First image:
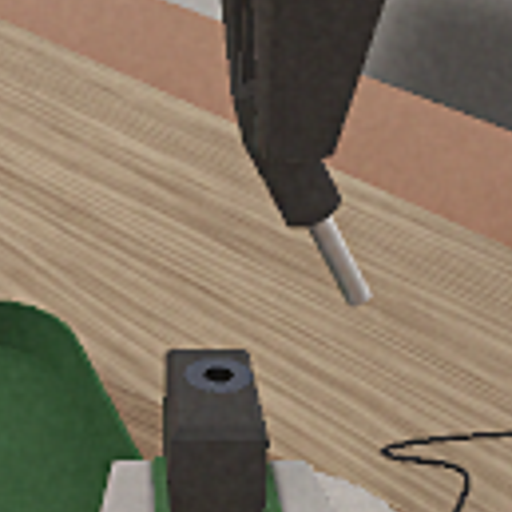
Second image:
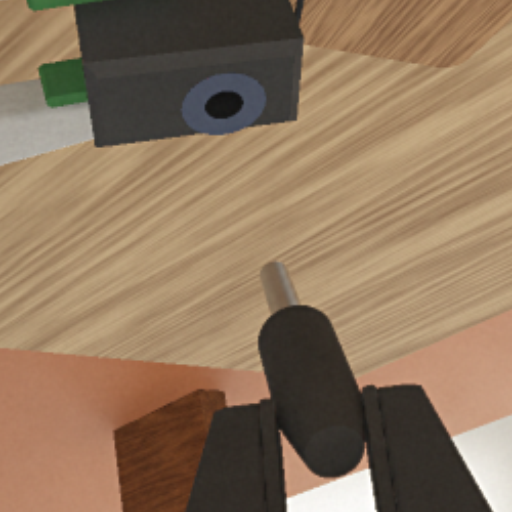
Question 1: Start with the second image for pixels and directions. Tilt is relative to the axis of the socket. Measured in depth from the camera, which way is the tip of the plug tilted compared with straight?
Away from the camera
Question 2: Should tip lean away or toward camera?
toward
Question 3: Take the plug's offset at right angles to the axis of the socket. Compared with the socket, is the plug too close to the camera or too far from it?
Too far
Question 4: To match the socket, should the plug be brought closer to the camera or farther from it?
Closer
